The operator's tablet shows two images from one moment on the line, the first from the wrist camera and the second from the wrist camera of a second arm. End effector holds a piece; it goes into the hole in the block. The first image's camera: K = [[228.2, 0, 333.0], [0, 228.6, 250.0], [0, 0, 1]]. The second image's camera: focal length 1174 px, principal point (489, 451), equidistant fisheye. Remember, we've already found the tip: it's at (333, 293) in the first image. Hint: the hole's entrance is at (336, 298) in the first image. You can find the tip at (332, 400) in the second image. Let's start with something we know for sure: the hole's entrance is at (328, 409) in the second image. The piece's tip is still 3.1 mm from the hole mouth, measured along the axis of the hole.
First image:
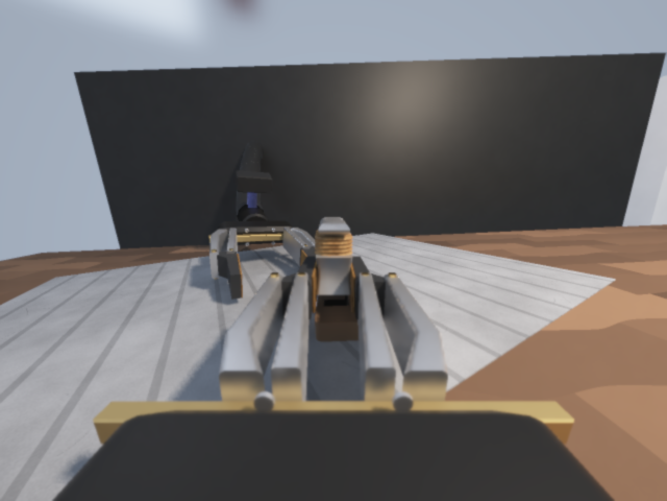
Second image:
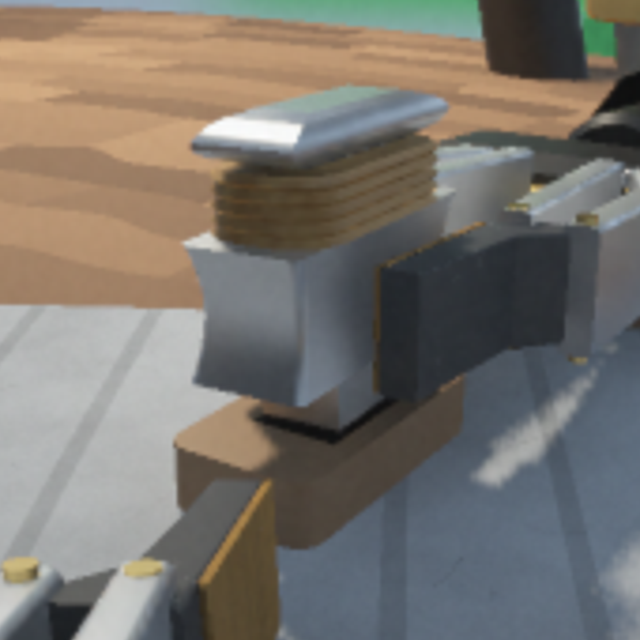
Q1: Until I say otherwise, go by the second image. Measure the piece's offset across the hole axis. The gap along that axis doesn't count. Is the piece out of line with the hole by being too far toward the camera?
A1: Yes

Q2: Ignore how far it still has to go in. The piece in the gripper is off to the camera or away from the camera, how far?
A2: To the camera, 3.0 mm.

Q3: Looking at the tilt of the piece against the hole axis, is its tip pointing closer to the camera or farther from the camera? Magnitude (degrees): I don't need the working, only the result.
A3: 1° closer

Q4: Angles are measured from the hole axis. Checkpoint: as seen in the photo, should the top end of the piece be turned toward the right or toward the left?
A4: right

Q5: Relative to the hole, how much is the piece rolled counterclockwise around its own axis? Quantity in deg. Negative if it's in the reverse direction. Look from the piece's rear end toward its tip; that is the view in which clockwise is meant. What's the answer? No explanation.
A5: 2

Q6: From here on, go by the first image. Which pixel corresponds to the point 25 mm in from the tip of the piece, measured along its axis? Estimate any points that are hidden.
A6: (333, 262)

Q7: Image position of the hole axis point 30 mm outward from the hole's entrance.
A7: (334, 260)

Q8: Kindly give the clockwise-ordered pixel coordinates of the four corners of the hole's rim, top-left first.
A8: (325, 292), (346, 291), (348, 305), (324, 305)

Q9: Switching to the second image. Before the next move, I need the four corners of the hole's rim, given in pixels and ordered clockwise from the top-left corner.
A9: (257, 420), (325, 379), (396, 398), (333, 442)

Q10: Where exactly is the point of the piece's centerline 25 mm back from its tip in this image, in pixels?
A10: (331, 273)

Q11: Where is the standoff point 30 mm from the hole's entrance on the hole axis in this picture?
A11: (332, 259)

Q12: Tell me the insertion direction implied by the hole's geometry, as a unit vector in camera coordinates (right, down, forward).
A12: [-0.07, 0.89, 0.44]

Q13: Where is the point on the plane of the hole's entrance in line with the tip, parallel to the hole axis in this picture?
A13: (332, 415)

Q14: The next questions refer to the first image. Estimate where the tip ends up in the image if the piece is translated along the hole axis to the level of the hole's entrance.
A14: (333, 297)

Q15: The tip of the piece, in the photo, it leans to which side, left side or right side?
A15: left

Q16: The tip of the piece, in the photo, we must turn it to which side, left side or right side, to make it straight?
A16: right
